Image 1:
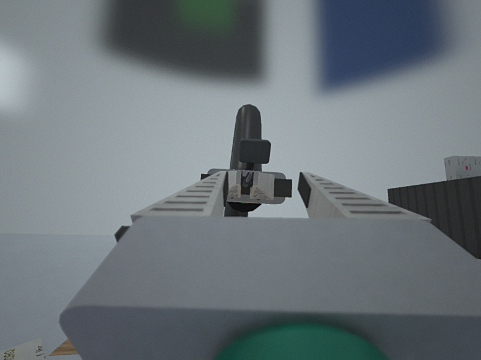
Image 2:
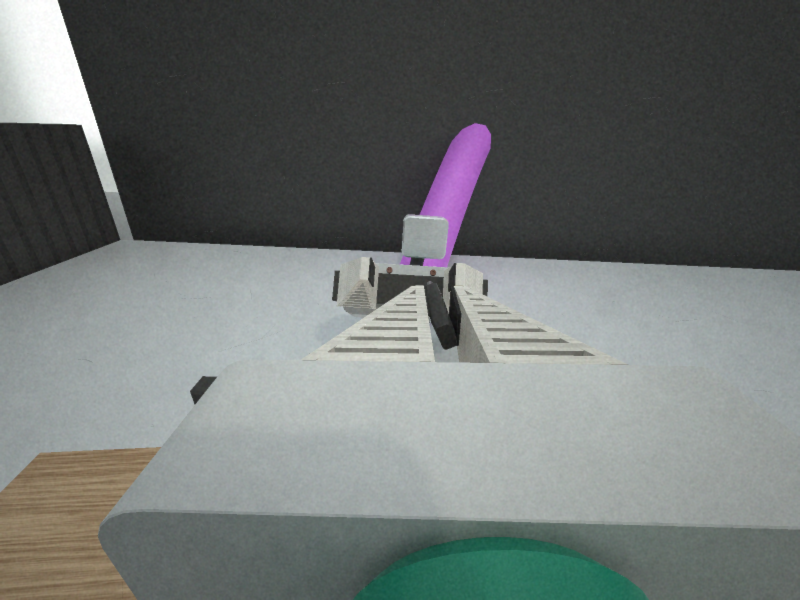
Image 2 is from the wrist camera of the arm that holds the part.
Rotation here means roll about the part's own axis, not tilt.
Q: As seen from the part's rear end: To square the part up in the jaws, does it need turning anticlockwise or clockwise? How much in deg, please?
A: clockwise, 24°
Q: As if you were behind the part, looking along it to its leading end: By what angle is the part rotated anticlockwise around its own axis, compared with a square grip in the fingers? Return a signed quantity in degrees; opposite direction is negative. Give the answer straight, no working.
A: +24
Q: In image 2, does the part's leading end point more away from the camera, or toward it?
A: away
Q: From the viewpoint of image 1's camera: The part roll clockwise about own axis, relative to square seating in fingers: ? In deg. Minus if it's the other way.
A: +24
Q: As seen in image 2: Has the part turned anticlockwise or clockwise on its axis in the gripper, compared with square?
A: anticlockwise
